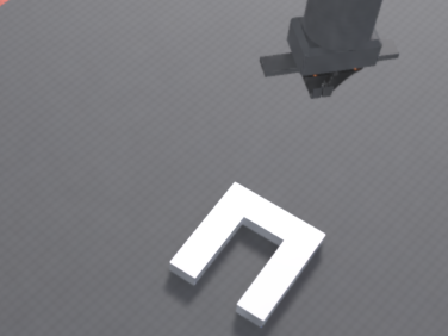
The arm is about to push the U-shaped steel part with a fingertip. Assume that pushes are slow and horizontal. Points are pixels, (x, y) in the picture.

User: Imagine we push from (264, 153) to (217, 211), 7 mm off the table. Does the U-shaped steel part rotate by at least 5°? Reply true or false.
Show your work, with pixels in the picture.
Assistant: In the picture, it goes mostly down.
The center of mass is at (251, 247).
The push's line passes left of the center of mass.
Pushing down, left of the center of mass, turns it counterclockwise.
Answer: true
